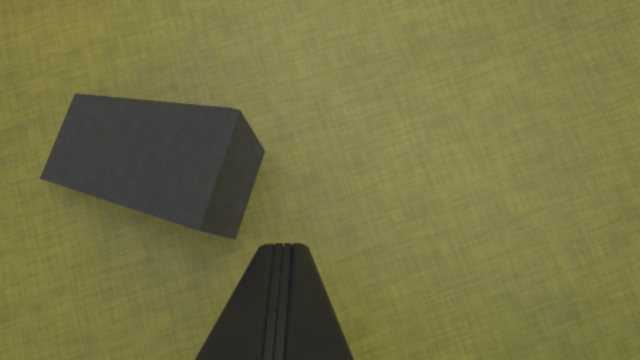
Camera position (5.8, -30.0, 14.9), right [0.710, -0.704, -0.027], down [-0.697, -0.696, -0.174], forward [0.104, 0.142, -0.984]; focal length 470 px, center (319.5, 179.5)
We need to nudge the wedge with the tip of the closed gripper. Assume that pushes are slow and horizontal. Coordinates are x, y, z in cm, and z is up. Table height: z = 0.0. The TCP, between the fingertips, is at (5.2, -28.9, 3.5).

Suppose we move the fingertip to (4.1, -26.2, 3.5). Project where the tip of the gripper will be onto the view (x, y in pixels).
(176, 203)

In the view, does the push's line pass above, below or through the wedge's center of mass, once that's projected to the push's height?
Below it

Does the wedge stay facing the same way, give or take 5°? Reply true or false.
false

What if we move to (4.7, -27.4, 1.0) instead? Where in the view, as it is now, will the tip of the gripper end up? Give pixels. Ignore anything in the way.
(246, 229)
